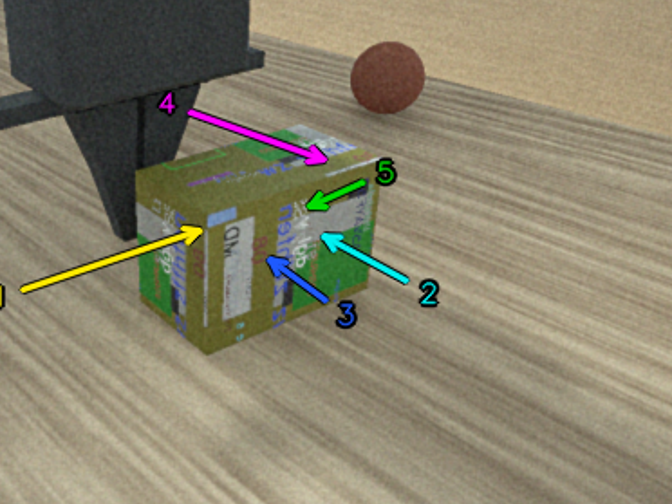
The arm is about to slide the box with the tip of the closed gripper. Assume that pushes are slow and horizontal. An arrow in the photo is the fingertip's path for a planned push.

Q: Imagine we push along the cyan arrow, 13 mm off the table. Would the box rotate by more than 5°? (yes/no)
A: yes
